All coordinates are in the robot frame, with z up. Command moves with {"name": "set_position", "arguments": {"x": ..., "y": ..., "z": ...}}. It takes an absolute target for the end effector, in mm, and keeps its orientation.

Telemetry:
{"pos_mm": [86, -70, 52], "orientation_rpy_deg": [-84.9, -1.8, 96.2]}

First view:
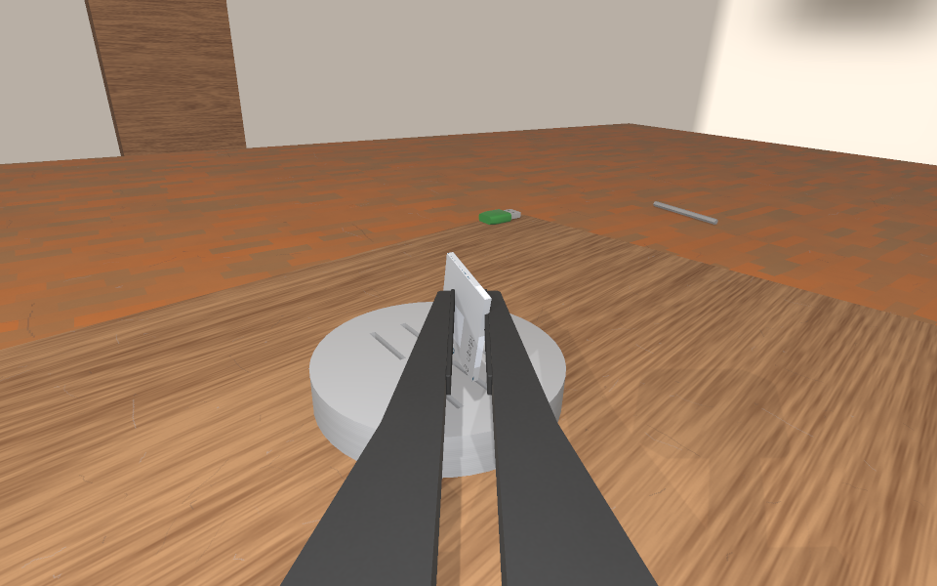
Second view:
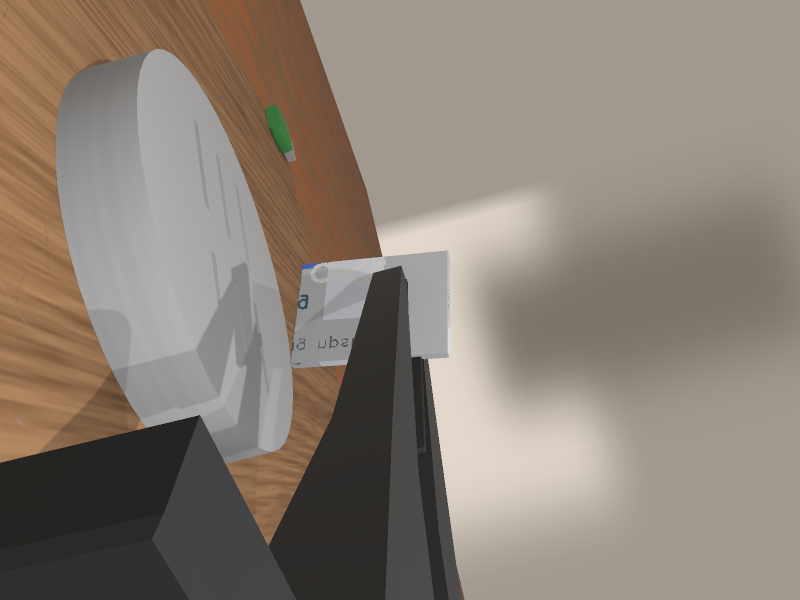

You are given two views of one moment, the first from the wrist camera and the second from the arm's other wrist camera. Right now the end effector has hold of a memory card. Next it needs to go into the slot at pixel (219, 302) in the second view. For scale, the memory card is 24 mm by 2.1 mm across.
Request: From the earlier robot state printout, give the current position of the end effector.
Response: [86, -70, 52]
